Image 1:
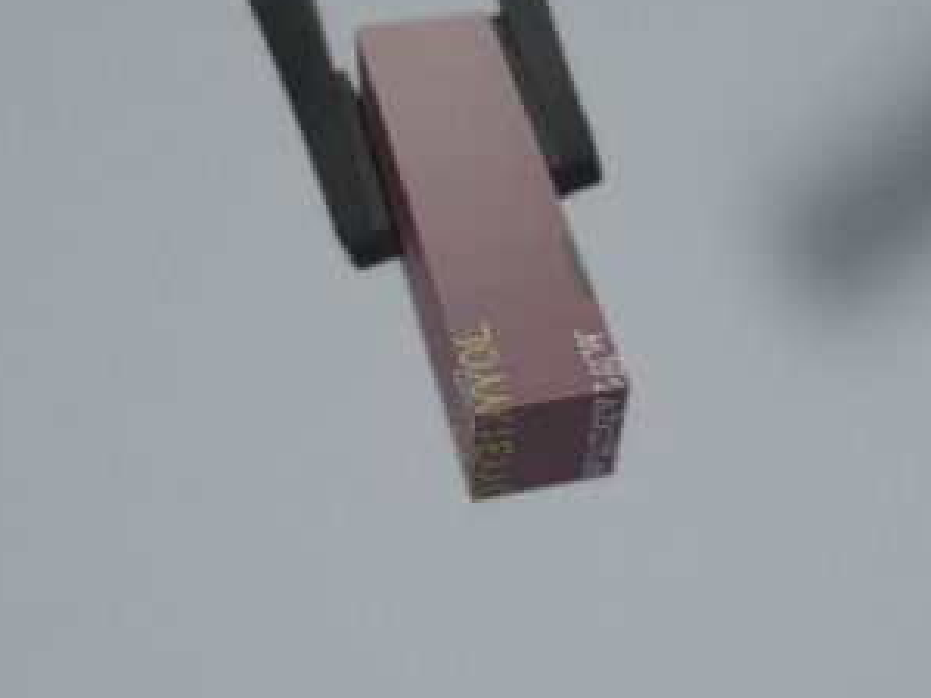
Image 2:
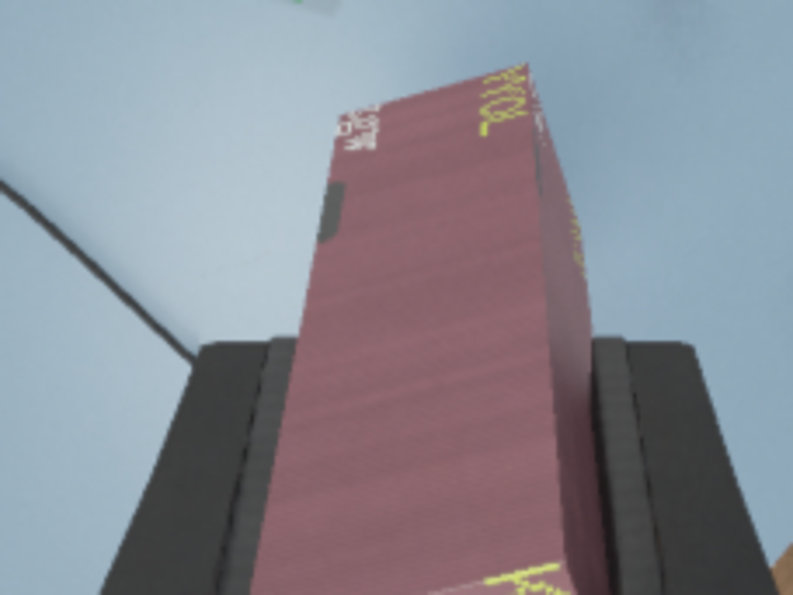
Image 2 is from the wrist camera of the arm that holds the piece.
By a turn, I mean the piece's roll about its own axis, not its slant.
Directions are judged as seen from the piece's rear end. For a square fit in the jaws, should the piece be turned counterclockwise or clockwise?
Clockwise

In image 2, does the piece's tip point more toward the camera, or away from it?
Away

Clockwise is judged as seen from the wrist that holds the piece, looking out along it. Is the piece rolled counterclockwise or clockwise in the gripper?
Counterclockwise

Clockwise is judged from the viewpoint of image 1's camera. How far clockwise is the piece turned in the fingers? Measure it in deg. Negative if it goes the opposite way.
17
